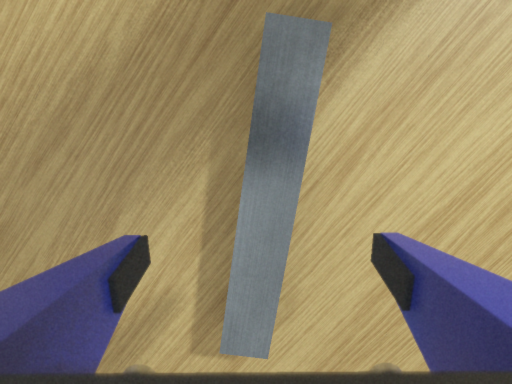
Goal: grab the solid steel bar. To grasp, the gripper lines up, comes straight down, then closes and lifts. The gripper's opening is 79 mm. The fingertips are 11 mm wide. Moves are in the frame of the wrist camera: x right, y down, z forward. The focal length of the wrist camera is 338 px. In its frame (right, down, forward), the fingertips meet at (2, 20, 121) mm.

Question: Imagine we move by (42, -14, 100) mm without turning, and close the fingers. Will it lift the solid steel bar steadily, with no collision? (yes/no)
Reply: no

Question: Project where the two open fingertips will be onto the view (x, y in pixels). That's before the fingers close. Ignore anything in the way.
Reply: (262, 202) and (383, 201)

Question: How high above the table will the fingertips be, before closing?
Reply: 16 mm

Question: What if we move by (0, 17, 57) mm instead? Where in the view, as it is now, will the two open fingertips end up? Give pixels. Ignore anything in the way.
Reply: (183, 262) and (334, 261)

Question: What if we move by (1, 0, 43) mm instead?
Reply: (180, 234) and (343, 232)

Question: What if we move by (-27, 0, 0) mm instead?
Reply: (72, 249) and (294, 246)

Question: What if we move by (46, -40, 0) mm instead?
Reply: (277, 136) and (500, 132)

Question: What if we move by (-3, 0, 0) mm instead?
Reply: (141, 248) and (362, 246)

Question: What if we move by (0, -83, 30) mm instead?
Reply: (170, 50) and (348, 48)

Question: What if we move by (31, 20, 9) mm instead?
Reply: (238, 296) and (446, 294)
